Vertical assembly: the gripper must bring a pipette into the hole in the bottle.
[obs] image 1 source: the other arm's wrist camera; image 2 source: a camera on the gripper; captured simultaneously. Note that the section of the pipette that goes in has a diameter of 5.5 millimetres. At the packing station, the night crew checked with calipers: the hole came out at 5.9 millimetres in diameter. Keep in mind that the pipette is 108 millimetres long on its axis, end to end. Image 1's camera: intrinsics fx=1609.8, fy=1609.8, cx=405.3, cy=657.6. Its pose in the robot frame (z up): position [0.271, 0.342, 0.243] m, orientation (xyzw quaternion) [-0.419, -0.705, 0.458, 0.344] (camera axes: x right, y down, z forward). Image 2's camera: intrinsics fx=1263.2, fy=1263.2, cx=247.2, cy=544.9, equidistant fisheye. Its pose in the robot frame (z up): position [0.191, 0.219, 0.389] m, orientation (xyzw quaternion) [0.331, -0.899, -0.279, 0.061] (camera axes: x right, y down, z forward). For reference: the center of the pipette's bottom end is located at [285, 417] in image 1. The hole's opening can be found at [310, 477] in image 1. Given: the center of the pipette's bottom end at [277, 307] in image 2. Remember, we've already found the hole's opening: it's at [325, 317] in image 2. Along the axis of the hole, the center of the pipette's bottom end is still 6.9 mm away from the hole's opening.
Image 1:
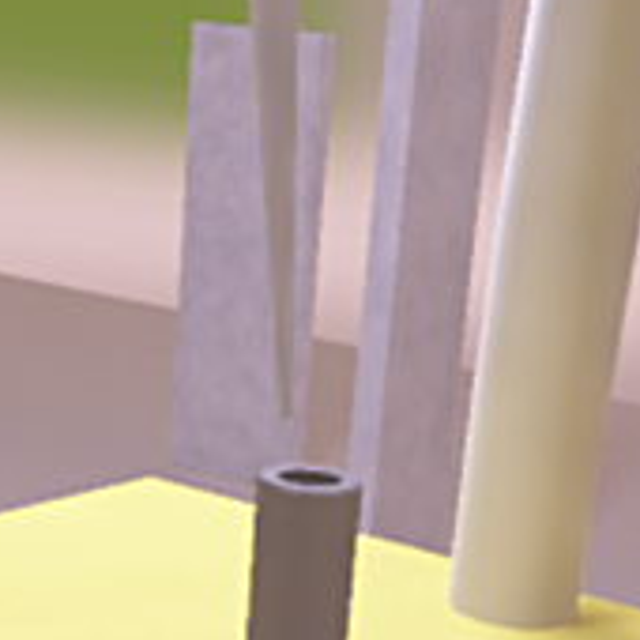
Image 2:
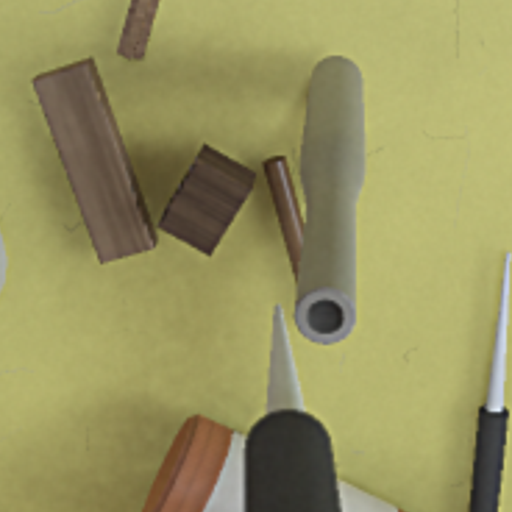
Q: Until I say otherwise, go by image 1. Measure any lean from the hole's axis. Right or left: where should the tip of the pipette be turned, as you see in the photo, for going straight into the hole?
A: left

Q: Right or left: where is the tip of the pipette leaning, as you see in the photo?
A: right

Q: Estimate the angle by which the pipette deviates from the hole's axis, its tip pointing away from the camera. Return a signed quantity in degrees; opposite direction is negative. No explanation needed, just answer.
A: -3

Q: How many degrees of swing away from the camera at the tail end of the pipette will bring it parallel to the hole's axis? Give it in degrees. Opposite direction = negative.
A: -3

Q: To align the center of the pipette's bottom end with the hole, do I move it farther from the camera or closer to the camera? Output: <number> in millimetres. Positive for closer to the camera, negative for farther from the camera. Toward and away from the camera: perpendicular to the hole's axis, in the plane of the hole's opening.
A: -8

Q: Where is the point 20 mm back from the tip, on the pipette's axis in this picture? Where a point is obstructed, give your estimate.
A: [278, 168]

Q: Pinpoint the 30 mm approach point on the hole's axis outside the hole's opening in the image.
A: [338, 129]

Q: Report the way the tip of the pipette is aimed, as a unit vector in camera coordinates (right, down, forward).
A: [0.00, 0.95, 0.30]

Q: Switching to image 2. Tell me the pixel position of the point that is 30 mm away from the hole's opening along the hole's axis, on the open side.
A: [320, 402]

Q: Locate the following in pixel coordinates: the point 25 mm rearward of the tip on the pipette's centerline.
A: [281, 363]

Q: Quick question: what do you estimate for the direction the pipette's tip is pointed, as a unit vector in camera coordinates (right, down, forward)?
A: [0.00, -0.47, 0.88]

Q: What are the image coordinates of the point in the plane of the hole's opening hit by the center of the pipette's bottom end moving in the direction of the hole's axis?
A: [280, 291]

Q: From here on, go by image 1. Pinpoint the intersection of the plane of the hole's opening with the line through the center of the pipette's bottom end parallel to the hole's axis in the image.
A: [279, 497]

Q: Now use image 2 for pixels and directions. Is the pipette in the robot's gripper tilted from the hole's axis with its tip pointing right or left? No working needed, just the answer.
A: Left

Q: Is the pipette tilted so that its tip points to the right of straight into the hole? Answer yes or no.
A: no
